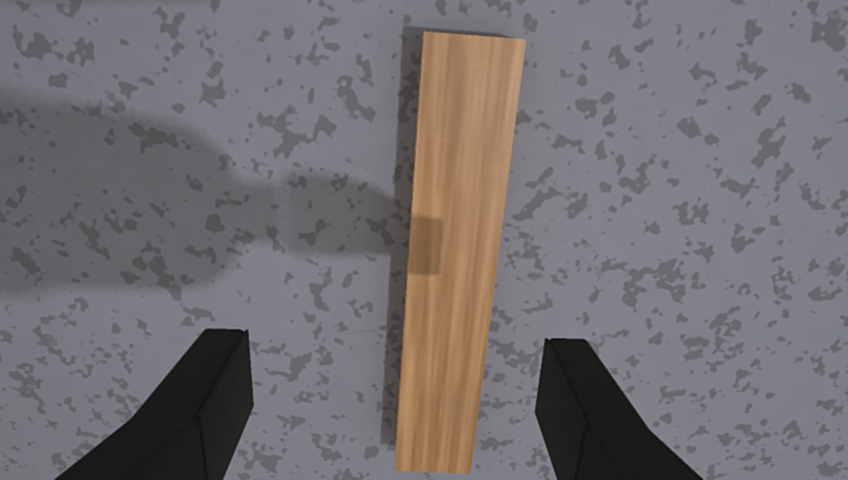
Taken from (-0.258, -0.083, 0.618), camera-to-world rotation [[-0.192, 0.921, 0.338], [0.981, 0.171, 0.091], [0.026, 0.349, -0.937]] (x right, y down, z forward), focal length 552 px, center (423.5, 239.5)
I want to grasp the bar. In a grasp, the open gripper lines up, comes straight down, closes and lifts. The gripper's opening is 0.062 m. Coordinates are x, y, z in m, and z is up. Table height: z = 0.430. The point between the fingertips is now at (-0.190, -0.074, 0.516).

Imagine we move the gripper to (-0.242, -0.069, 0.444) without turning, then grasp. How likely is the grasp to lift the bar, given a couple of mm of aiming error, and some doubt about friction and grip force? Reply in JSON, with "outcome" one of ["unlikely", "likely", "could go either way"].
{"outcome": "could go either way"}
